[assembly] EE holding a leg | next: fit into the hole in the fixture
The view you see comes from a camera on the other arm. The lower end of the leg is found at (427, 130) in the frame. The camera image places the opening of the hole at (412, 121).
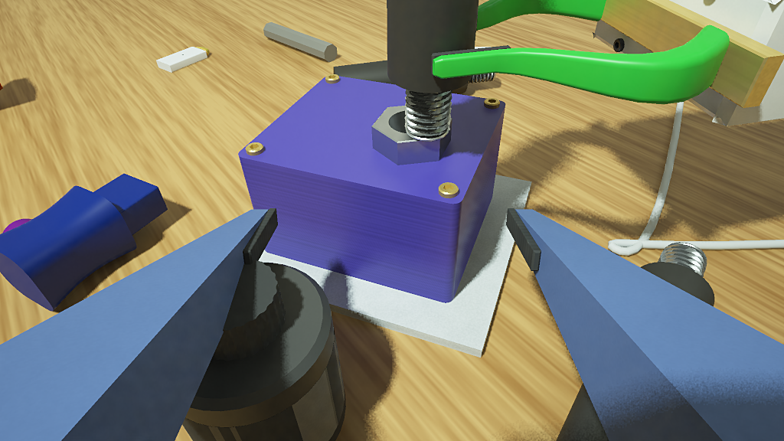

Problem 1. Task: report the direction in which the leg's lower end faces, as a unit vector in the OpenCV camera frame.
[0.02, 0.73, 0.69]
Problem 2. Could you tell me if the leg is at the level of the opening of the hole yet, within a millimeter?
yes
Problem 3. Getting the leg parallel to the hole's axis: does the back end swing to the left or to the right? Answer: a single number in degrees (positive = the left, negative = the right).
0.7
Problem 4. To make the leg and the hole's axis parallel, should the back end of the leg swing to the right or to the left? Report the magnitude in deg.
0.7° left
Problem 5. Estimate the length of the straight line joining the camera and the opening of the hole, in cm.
17.9 cm
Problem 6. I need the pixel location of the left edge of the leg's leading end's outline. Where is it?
(406, 129)
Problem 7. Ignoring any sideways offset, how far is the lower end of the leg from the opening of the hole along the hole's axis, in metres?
0.0005 m
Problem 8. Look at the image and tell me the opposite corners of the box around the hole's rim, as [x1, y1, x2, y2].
[388, 110, 435, 133]
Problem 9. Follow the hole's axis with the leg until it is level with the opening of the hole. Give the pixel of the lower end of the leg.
(427, 131)
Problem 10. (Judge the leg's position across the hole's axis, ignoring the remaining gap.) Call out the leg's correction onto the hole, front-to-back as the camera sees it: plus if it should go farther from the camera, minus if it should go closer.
+6.8 mm
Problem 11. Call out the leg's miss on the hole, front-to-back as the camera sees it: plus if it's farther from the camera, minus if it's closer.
-6.8 mm
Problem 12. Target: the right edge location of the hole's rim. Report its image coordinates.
(435, 121)
